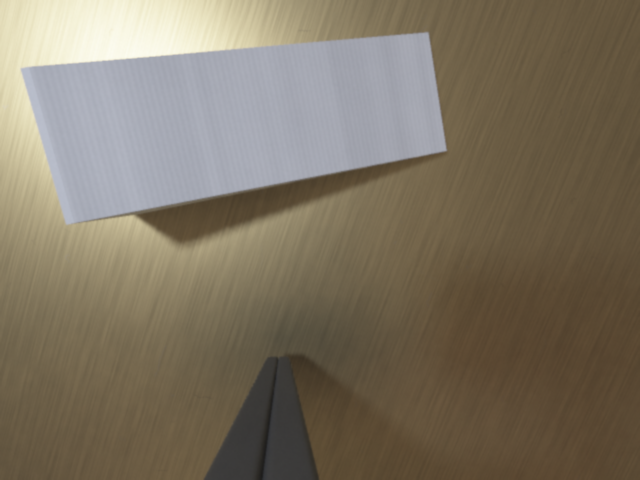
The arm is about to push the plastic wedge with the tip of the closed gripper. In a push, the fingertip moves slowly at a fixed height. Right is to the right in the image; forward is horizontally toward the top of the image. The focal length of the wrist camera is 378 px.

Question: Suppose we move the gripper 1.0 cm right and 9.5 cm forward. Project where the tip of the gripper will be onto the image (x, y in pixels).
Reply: (309, 52)

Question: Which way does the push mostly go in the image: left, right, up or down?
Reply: up

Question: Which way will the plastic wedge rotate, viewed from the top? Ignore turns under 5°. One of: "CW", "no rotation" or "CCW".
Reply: CCW
